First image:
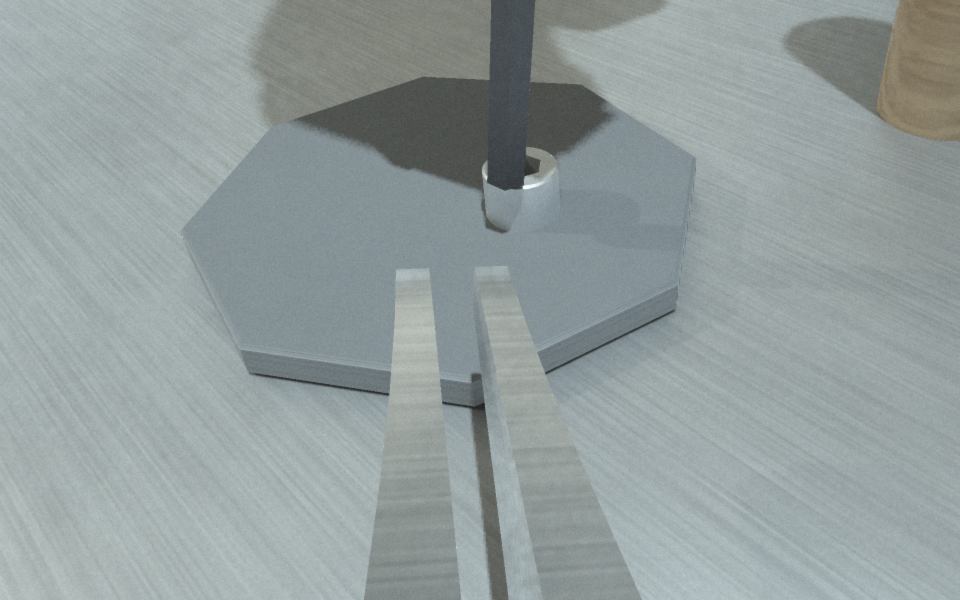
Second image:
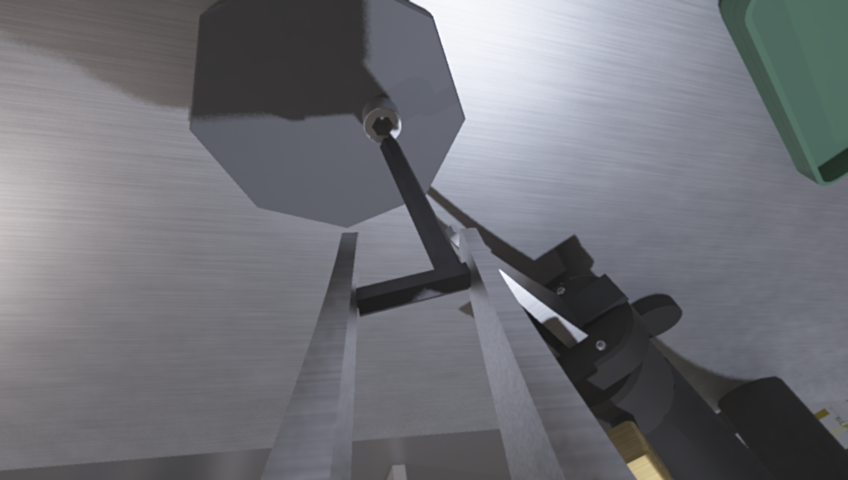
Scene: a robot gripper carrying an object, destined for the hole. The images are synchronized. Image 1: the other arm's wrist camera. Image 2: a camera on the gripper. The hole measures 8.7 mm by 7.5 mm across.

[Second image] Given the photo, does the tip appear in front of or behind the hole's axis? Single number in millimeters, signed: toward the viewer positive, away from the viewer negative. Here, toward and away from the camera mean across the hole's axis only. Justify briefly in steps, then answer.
The second image: tip at [388, 144], hole at [382, 126]
The first image: tip at [505, 179], hole at [520, 165]
Let g be the gap along the axis, d the offset away from the second image's camera, and s the offset to the right in the second image
s ≈ 0.8 mm
In the second image it looks 7.2 mm out along the axis: 0.43 g + 0.9 d - 0.01 s = 7.2
In the first image it looks -2.3 mm out along the axis: 0.84 g - 0.47 d - 0.25 s = -2.3
Solving: g = 1.6 mm, d = 7.3 mm
Answer: -7.3
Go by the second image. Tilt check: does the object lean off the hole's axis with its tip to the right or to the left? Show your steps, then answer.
Tip at [388, 144]
50 mm back along its center line: [426, 223]
If it were straight, that would be at [405, 224]
The difference has a component of 20.9 px to the right
At about 3.29 px/mm, that's 20.9 / 3.29 = 6.4 mm
Its back end leans asin(6.4 / 50) = 7° that way, so its tip points to the left
Answer: Left
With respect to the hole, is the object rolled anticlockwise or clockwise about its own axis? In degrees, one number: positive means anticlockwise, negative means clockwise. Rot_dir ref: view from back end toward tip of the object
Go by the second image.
3
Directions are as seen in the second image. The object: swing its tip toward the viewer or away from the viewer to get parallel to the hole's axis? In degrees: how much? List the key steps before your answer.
If it were straight, the object would be seen about 28° from end-on
It's seen about 31° from end-on
Its back end leans 31 - 28 = 3° away from the viewer, so its tip points toward the viewer
Answer: 3° away
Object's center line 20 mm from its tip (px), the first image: [509, 85]
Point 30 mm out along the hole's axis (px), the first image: [510, 15]
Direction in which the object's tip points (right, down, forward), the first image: [-0.01, 0.70, 0.72]
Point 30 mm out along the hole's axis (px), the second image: [391, 166]
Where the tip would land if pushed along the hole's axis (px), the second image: [388, 142]
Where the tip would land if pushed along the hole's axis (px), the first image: [506, 186]
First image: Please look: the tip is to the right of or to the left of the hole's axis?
Left
